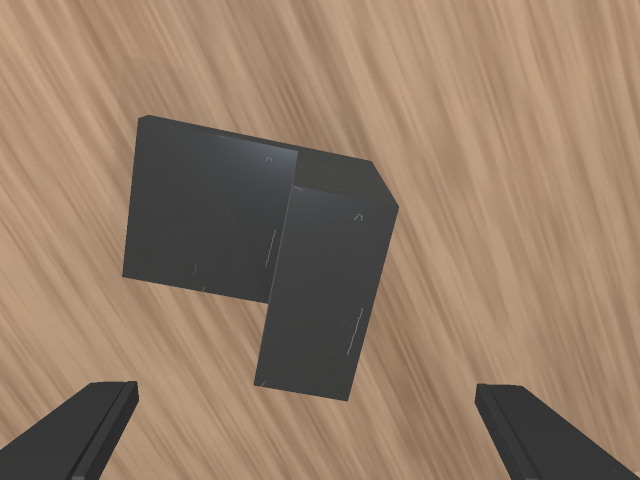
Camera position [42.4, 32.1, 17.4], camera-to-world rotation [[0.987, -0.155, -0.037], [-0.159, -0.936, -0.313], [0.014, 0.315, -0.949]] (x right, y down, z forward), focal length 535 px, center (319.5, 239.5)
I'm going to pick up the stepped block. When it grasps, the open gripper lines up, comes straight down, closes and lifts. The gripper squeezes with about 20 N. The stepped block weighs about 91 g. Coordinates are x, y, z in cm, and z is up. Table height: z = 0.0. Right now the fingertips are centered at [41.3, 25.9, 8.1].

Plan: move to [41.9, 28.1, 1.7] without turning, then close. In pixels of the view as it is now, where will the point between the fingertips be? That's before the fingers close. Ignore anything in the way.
[318, 202]

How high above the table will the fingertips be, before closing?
1.7 cm

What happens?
It's held firmly, and lifts cleanly.
